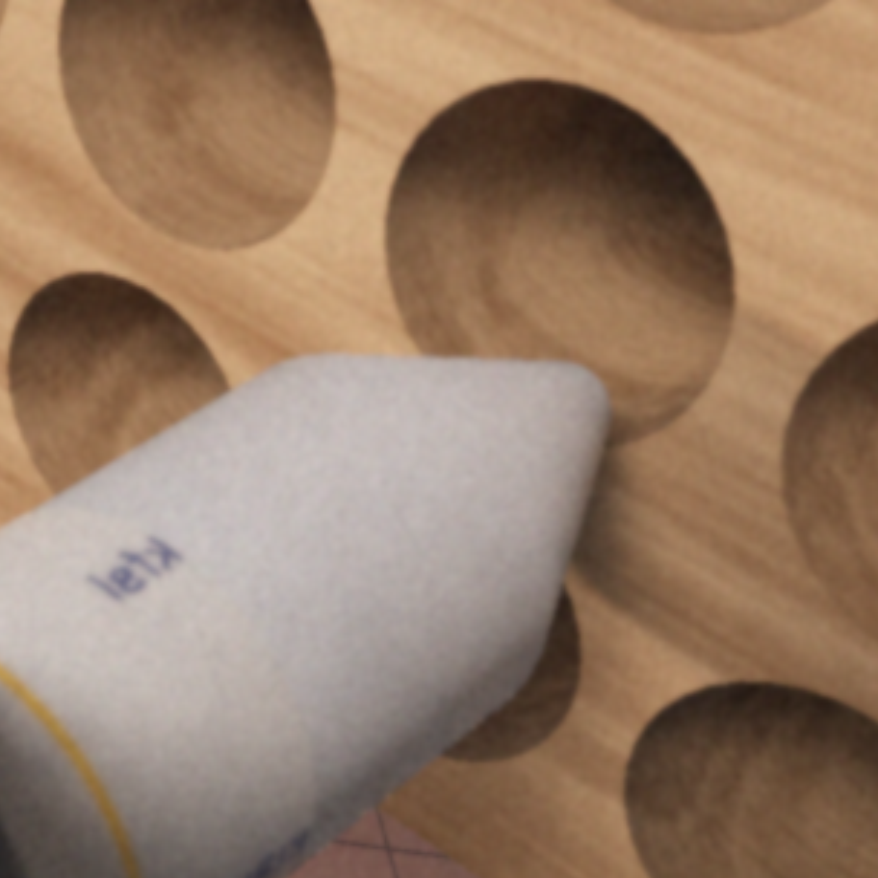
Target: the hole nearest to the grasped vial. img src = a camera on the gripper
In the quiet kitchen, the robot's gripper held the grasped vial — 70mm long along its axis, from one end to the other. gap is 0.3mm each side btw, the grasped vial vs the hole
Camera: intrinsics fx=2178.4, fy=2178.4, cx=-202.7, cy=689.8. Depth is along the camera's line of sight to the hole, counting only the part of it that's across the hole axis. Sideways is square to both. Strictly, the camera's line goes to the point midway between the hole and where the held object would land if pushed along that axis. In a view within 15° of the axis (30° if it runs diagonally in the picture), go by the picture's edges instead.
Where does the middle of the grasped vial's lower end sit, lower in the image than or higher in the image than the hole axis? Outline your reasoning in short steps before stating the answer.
Tip at (568, 405), hole at (548, 270)
Gap along the axis ≈ 1.4 mm
Pushed straight in, it lands at (583, 395)
Its miss has a component of 123.3 px toward the bottom of the picture
Scale that way ≈ 19.31 px/mm
Offset = 123.3 / 19.31 = 6.4 mm
Answer: lower

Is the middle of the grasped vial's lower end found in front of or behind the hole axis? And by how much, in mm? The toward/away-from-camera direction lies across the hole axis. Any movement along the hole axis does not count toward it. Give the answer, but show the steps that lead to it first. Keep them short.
Tip at (568, 405), hole at (548, 270)
Gap along the axis ≈ 1.4 mm
Pushed straight in, it lands at (583, 395)
Its miss has a component of 42.8 px away from the viewer
Scale that way ≈ 16.29 px/mm
Offset = 42.8 / 16.29 = 2.6 mm
Answer: behind, 2.6 mm
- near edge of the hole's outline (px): (695, 166)
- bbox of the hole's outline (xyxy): [384, 77, 735, 448]
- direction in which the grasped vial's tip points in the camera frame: [0.73, -0.45, 0.52]
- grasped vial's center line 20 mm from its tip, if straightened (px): (337, 567)
